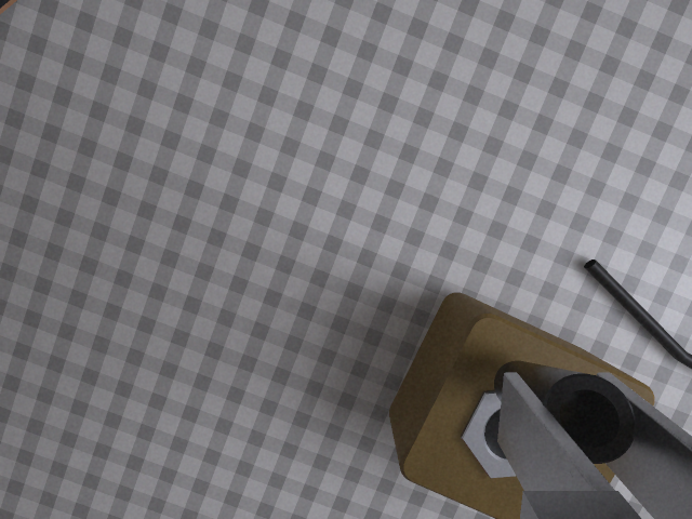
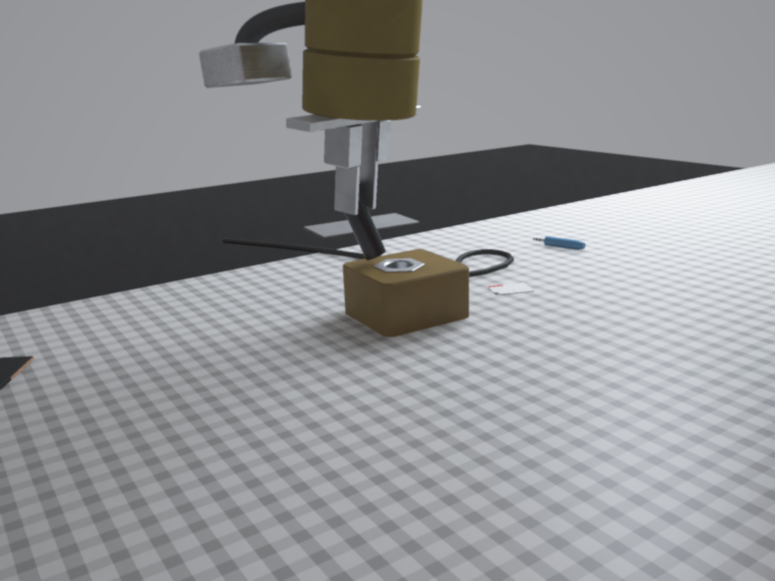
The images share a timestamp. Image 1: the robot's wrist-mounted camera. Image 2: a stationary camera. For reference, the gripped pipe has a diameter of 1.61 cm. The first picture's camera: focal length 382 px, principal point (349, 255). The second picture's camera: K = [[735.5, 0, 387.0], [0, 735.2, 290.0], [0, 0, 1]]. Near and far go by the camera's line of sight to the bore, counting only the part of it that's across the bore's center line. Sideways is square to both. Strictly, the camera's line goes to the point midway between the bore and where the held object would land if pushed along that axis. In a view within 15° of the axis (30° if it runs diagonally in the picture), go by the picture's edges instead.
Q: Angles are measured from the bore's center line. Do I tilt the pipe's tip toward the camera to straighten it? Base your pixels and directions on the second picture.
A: No.
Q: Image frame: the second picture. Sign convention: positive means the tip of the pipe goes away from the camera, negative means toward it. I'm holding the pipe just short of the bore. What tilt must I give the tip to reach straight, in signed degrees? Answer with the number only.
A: 2
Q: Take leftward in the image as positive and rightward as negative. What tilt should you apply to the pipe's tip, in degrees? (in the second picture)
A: 21°
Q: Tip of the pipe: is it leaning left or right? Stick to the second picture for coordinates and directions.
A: Right.
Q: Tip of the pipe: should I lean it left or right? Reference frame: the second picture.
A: Left.
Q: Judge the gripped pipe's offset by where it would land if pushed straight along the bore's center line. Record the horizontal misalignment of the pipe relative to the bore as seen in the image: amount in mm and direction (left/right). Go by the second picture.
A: 16 mm left
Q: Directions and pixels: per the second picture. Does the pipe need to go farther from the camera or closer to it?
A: Closer to the camera, by 10 mm.
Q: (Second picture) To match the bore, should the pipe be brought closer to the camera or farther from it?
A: Closer
